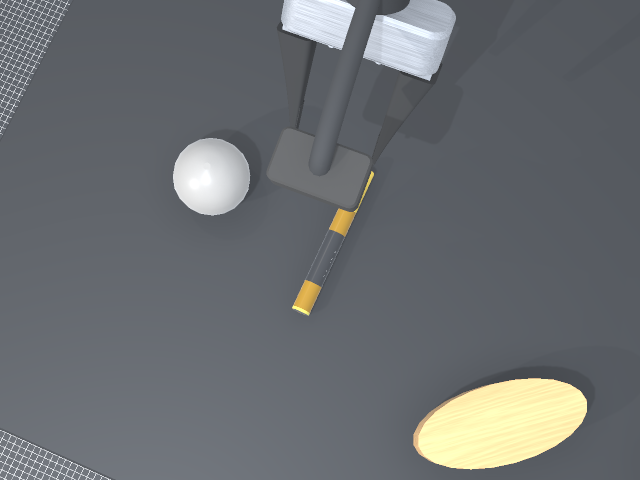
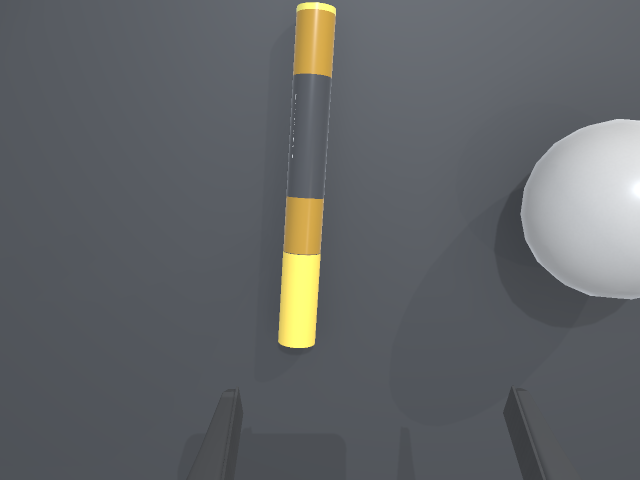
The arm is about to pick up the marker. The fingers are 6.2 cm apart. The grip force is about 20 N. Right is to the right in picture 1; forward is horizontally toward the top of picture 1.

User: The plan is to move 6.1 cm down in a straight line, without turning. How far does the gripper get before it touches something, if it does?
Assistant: All the way
